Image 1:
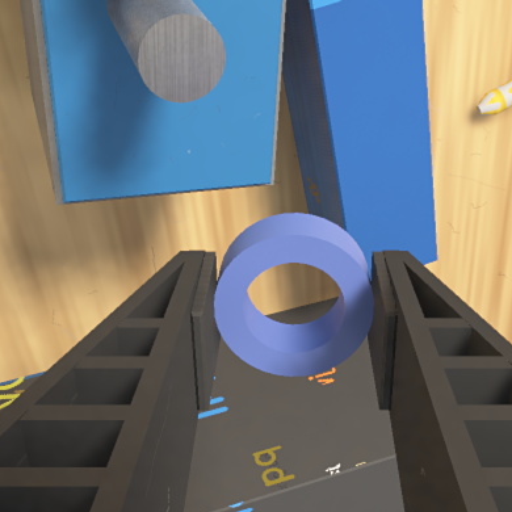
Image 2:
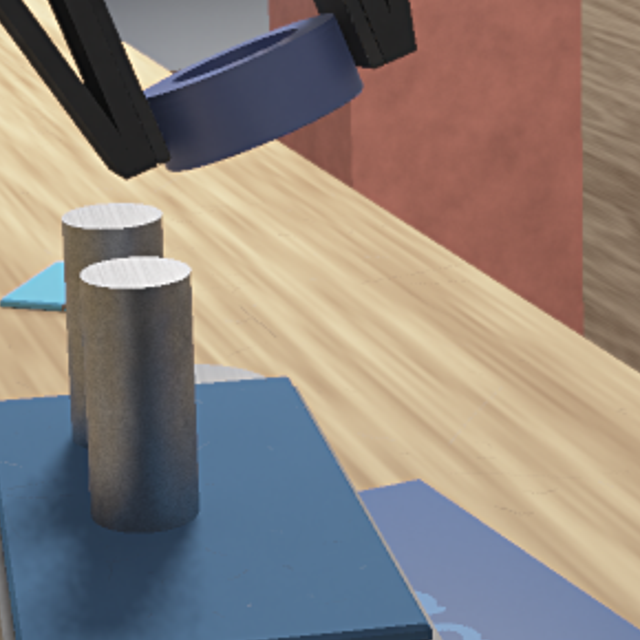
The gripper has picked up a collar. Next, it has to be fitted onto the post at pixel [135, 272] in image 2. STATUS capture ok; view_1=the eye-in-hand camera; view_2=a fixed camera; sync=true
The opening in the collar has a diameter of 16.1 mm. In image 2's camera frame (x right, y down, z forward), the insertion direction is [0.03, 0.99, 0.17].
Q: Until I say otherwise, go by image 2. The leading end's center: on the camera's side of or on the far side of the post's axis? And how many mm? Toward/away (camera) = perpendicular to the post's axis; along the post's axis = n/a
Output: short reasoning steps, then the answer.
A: Image 2: leading end at (265, 129), post at (135, 272)
Image 1: leading end at (294, 282), post at (182, 59)
Let g be the gap along the axis, d the offset away from image 2's camera, and s the offset to the right in image 2
s ≈ 16.8 mm
In image 2 it looks 15.9 mm out along the axis: 0.96 g + 0.28 d - 0.01 s = 15.9
In image 1 it looks 38.9 mm out along the axis: 0.38 g - 0.7 d + 0.61 s = 38.9
Solving: g = 24.8 mm, d = -27.5 mm
Answer: camera's side, 27.5 mm

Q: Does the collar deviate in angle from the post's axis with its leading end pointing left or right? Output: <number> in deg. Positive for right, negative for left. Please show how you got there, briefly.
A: Leading end at (265, 129)
10 mm back along its center line: (232, 50)
If it were straight, that would be at (263, 45)
The difference has a component of 30.6 px left
At about 8.58 px/mm, that's 30.6 / 8.58 = 3.6 mm
Its rear end leans asin(3.6 / 10) = 21° that way, so its leading end points right
Answer: 21

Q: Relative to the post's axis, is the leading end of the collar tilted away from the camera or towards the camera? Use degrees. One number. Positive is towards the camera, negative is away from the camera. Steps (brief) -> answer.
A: If it were straight, the collar would be seen about 78° from end-on
It's seen about 83° from end-on
Its rear end leans 83 - 78 = 5° away from the camera, so its leading end points towards the camera
Answer: 5

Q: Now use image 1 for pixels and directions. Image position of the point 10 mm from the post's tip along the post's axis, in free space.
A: (197, 81)

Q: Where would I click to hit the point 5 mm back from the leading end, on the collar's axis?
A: (294, 296)

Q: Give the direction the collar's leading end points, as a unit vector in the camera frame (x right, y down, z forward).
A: [0.00, -0.48, 0.88]

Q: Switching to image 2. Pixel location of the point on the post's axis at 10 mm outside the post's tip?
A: (132, 198)

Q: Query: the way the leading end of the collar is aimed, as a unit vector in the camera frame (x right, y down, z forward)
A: [0.39, 0.92, 0.07]

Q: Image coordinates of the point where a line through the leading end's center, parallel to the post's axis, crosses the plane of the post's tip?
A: (272, 331)

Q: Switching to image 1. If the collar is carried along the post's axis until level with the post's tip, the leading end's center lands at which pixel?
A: (251, 211)
